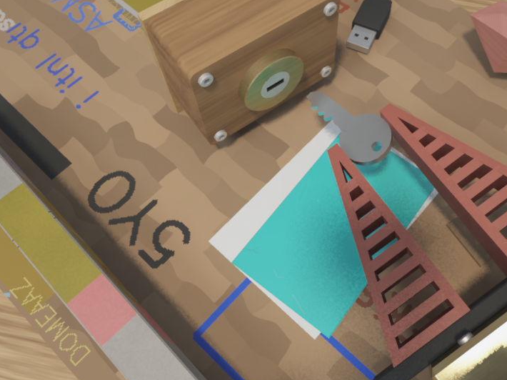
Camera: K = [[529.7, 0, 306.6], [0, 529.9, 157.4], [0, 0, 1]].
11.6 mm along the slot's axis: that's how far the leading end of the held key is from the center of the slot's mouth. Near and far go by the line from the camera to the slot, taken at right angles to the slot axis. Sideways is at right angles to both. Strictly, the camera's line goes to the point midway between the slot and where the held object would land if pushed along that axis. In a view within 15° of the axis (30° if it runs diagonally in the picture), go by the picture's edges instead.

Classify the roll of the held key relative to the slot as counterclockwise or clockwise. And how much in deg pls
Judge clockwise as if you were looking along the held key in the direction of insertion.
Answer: 16° counterclockwise

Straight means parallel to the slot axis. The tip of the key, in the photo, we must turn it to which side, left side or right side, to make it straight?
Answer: right

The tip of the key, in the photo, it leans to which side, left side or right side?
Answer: left

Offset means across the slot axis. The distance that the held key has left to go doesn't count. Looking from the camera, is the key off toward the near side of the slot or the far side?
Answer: Far side

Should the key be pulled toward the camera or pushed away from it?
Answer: pulled

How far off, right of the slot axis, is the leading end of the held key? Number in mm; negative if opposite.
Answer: 7.5

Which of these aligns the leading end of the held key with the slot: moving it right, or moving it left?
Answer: Left

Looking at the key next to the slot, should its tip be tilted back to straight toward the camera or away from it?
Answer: Its tip should be tilted back toward the camera.
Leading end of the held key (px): (309, 95)
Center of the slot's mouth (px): (275, 85)
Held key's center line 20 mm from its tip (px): (343, 122)
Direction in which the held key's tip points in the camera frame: [-0.67, -0.58, 0.47]
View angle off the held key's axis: 58°
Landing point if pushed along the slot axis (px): (292, 77)
